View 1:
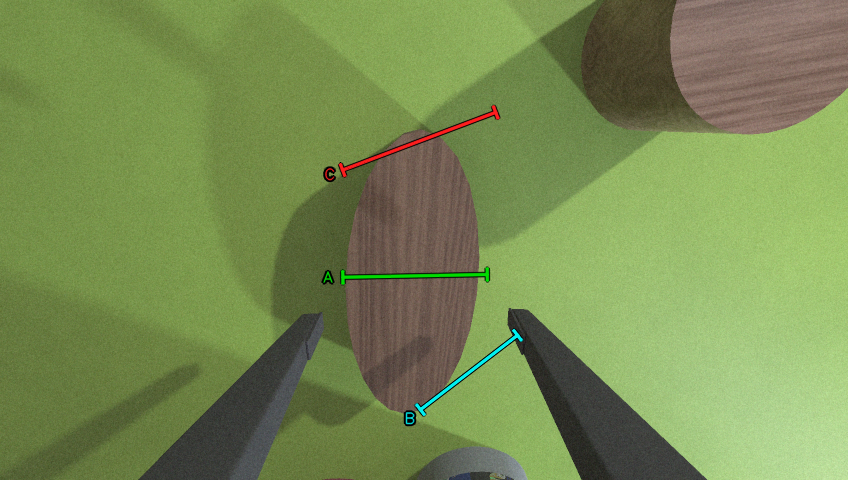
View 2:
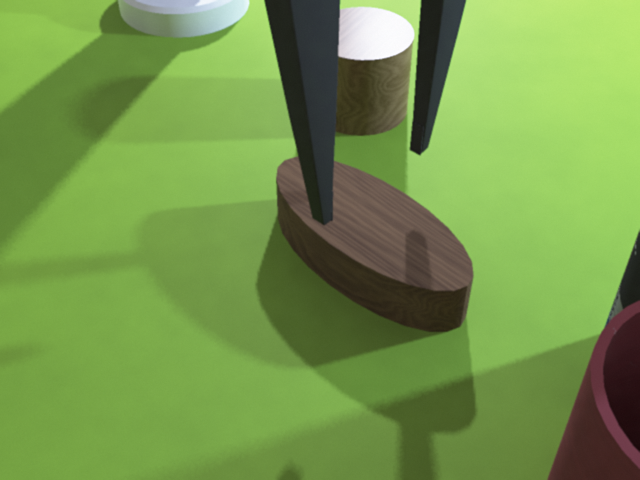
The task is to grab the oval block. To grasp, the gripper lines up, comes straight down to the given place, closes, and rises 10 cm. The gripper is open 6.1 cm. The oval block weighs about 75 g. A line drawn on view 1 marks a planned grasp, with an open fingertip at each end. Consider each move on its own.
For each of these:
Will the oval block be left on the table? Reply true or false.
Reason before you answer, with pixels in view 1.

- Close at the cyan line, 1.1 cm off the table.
Open fingertips: (420, 409) and (517, 335)
Way in: clear.
Between the pads: nothing. They close 0.8 cm to the side of it.
Answer: true

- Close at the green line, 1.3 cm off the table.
Open fingertips: (342, 277) and (487, 274)
Way in: clear.
The fingers overlap it by 1.4 cm from their tips.
Width at the pads: 4.9 cm
Once gripped, the pads press on it head-on.
Weight: about 75 g
Center of mass: (411, 276), 0.0 cm horizontally from the middle of where it's gripped
The pads can hold that.
Answer: false
